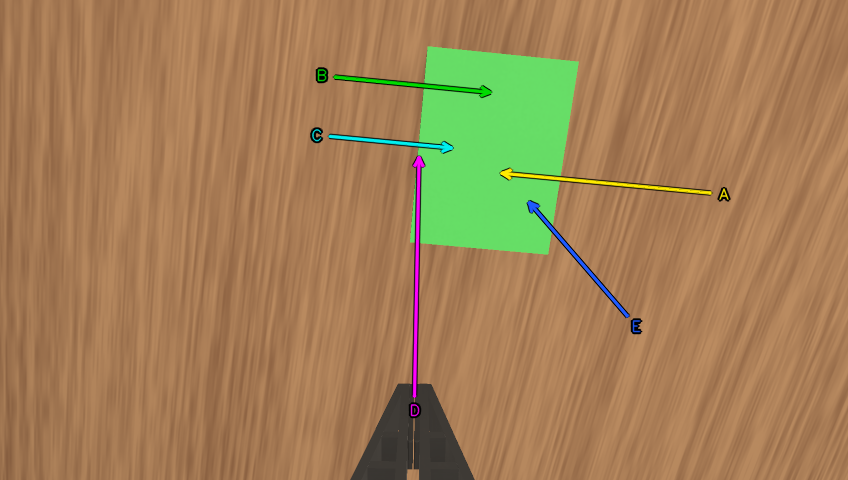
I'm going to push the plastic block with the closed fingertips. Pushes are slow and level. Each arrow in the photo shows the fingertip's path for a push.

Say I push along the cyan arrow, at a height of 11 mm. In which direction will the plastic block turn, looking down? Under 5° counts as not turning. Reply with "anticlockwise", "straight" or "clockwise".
straight
